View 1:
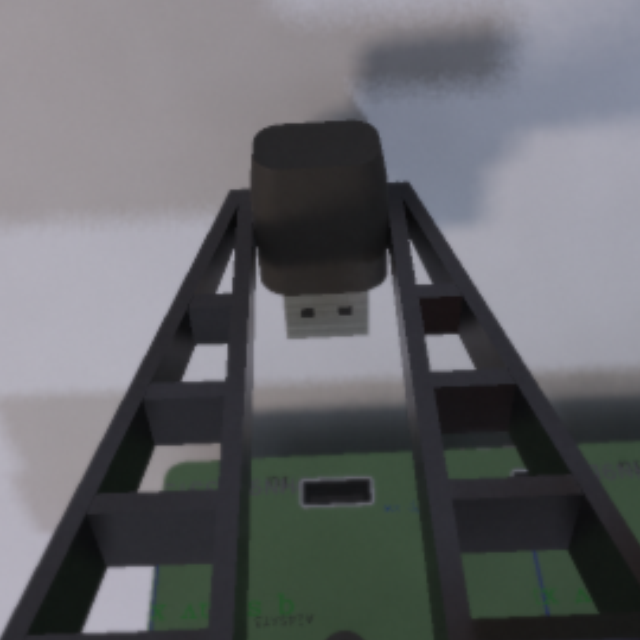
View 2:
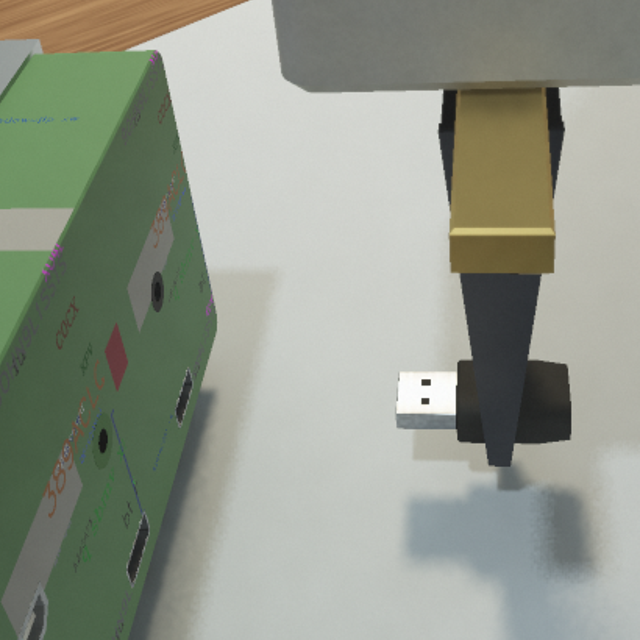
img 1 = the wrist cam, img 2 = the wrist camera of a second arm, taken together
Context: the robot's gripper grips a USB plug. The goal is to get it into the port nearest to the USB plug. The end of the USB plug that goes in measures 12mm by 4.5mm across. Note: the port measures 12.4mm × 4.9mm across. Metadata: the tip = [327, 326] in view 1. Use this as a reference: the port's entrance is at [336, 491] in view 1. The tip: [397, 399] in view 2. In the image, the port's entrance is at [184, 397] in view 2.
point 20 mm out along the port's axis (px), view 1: [333, 425]
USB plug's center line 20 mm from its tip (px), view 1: [321, 226]
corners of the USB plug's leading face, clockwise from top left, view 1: [286, 317], [367, 313], [369, 336], [286, 340]
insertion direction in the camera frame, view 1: [0.05, 0.75, 0.66]
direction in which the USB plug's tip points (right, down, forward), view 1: [0.06, 0.75, 0.66]
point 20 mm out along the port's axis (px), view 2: [278, 398]
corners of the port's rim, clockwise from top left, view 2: [188, 368], [192, 384], [179, 427], [175, 410]
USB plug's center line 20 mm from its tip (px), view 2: [497, 400]
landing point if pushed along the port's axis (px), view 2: [184, 396]
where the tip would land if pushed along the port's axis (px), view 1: [336, 492]

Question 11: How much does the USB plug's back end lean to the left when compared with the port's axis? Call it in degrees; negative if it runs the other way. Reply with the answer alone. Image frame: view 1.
0

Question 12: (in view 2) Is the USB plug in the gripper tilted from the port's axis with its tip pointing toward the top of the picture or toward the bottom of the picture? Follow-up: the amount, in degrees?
0°
